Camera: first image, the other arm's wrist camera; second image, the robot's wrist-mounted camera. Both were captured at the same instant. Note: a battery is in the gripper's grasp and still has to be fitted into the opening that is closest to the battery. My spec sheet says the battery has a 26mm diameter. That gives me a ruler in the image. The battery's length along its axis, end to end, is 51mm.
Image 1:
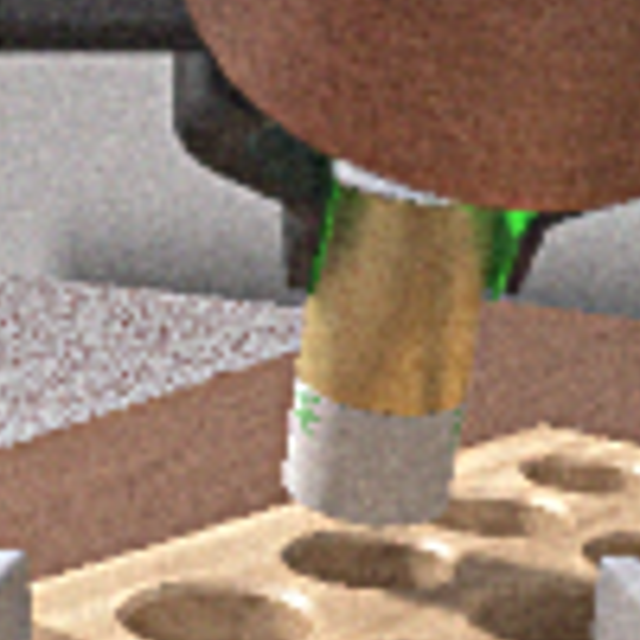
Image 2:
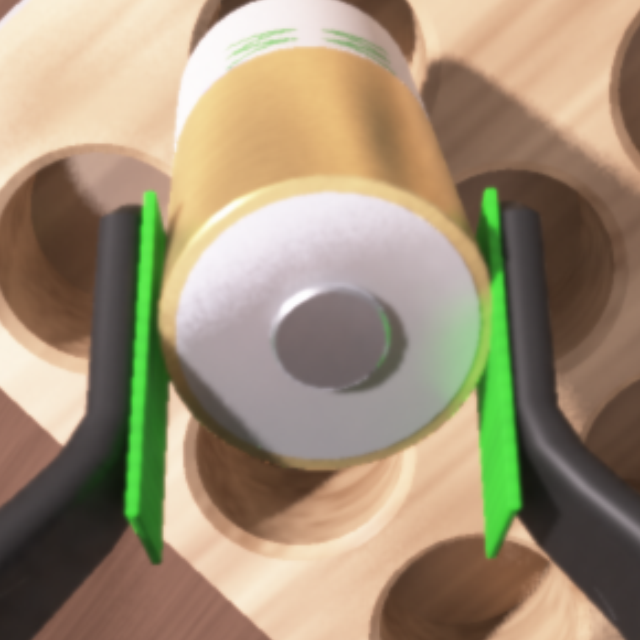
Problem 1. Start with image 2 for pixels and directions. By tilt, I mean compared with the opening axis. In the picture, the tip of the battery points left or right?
left
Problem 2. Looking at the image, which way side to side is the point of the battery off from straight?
Left
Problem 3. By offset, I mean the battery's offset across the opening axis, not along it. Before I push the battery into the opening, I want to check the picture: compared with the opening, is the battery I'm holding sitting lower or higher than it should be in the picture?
lower
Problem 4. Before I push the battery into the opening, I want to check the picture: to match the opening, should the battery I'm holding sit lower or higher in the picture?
higher
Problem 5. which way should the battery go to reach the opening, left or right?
right
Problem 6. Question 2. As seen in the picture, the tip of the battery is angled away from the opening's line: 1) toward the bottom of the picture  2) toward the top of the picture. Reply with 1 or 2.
2
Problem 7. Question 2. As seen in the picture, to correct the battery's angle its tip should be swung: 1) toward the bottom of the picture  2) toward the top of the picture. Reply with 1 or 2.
1
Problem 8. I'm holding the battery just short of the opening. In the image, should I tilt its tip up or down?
Down
